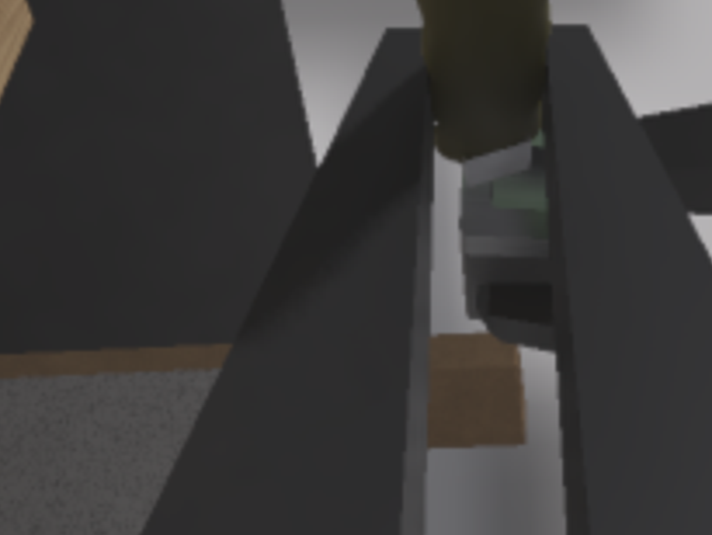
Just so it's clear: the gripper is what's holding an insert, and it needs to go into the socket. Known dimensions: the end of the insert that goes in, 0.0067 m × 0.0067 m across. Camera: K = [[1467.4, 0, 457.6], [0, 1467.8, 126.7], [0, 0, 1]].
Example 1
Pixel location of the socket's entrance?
[525, 177]
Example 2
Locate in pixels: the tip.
[488, 149]
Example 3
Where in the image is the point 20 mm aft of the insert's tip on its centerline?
[487, 79]
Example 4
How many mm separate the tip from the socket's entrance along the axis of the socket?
9 mm
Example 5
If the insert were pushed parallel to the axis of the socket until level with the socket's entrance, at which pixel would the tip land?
[489, 178]
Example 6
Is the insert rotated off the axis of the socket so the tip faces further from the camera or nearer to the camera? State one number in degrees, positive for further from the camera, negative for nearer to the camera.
2
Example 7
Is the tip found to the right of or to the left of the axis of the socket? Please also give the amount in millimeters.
Left, 4 mm
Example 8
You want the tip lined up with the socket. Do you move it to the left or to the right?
Right
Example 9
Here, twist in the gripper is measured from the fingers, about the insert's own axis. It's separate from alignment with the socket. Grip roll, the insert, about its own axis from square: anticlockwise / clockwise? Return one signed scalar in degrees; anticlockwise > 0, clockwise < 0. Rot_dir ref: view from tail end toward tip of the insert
17
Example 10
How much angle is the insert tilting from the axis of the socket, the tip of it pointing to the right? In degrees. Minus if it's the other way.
0
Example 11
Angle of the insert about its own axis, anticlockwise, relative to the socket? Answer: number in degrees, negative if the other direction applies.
21
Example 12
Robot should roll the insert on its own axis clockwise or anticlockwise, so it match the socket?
clockwise
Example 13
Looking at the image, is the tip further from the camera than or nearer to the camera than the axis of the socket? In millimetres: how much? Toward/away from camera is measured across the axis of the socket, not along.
0 mm
